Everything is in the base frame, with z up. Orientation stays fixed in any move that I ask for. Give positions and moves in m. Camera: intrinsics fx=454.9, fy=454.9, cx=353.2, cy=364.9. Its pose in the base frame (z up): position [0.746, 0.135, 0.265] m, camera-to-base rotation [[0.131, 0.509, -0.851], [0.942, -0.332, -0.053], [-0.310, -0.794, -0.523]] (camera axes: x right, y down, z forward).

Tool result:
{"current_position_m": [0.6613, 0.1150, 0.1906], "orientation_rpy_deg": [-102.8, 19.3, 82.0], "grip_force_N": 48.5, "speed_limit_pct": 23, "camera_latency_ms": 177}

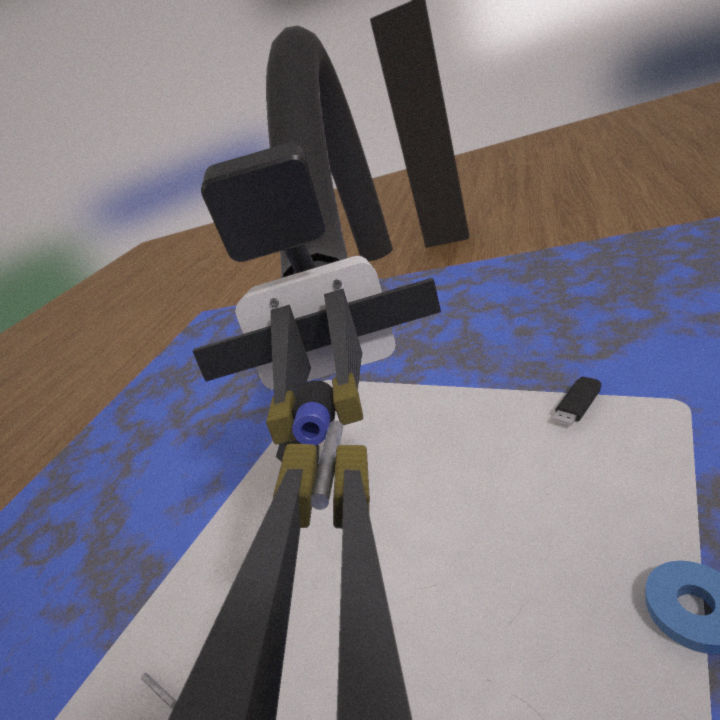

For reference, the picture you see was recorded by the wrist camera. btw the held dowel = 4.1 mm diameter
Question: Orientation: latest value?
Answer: [-102.8, 19.3, 82.0]
